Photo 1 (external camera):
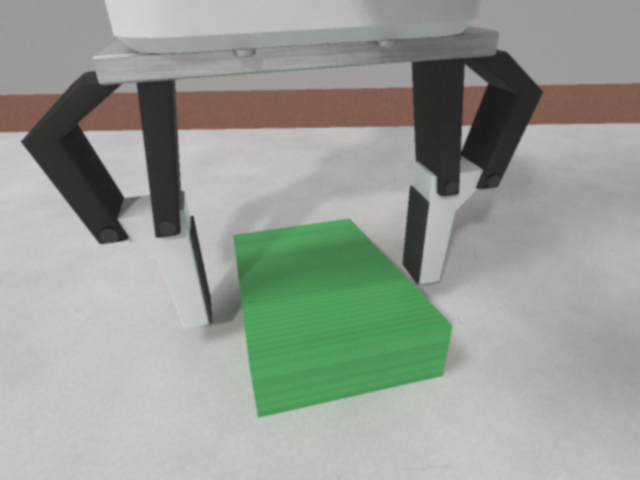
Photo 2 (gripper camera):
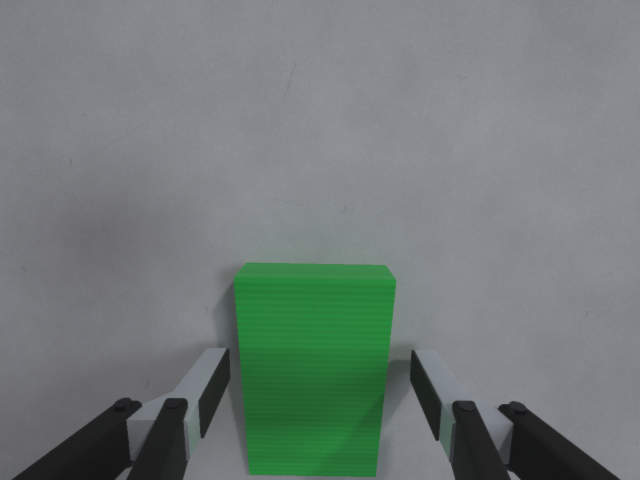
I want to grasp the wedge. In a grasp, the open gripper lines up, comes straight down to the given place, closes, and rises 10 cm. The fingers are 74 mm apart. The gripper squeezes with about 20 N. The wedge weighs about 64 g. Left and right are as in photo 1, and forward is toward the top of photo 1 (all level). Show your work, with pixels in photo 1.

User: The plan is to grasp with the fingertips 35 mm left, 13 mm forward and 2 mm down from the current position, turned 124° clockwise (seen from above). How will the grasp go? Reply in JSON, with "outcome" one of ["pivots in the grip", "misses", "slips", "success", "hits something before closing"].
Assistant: Open fingertips: (170, 342) and (267, 230)
Their height above the table: 7 mm
Way in: clear.
The fingers overlap it by 4 mm from their tips.
They meet a corner or a slope.
That's too steep for friction to hold.
Answer: {"outcome": "slips"}
